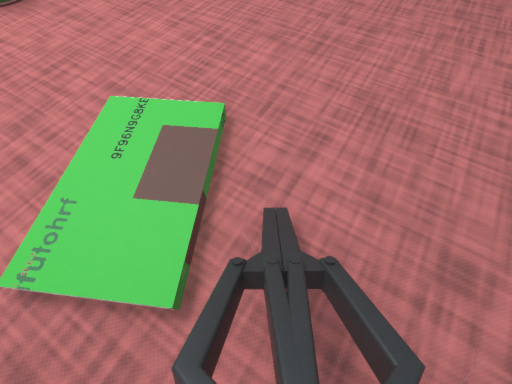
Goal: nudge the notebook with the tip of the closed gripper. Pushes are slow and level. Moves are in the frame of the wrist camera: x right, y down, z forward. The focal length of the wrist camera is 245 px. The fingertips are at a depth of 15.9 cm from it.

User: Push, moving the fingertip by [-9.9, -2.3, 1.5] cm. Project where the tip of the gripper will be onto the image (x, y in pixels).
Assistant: [133, 180]

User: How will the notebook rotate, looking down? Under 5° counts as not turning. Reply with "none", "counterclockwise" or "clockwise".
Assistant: none
